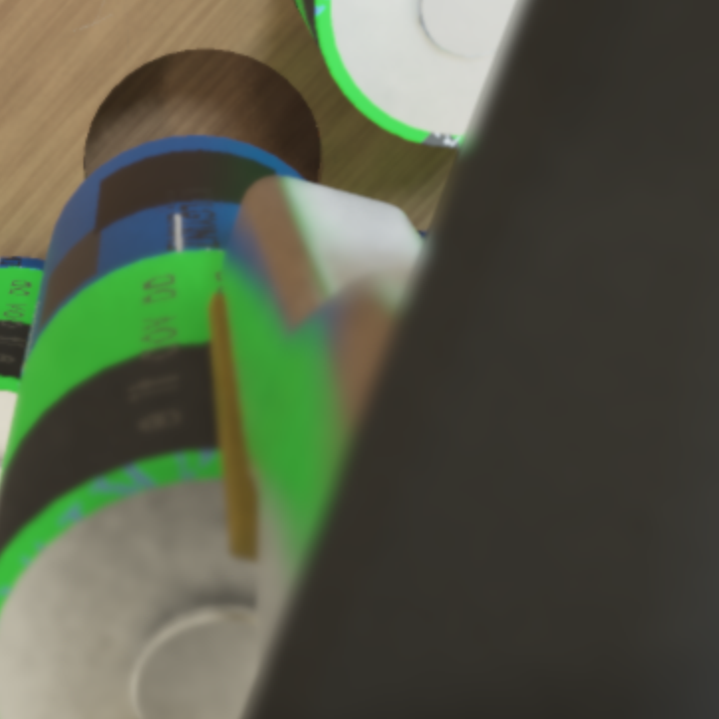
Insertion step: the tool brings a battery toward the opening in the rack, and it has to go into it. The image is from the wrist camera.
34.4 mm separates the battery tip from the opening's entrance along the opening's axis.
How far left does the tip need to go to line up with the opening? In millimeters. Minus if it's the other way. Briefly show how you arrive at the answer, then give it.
Tip at [193, 273], opening at [203, 164]
Gap along the axis ≈ 34.4 mm
Pushed straight in, it lands at [186, 167]
Its miss has a component of 17.3 px left
Scale that way ≈ 7.19 px/mm
Offset = 17.3 / 7.19 = 2.4 mm
Answer: -2.4
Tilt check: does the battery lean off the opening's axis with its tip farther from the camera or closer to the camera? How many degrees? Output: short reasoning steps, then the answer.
Tip at [193, 273]
50 mm back along its center line: [213, 564]
If it were straight, that would be at [213, 565]
The difference has a component of 1.3 px closer to the camera
At about 11.42 px/mm, that's 1.3 / 11.42 = 0.1 mm
Its tail end leans asin(0.1 / 50) = 0° that way
Answer: 0°
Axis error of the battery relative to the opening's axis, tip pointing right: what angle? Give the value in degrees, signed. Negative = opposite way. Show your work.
Tip at [193, 273]
50 mm back along its center line: [213, 564]
If it were straight, that would be at [213, 565]
The difference has a component of 0.4 px left
At about 13.69 px/mm, that's 0.4 / 13.69 = 0.0 mm
Its tail end leans asin(0.0 / 50) = 0° that way
Answer: 0
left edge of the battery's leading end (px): [47, 286]
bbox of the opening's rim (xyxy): [83, 49, 322, 273]
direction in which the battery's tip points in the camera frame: [-0.04, -0.31, 0.95]
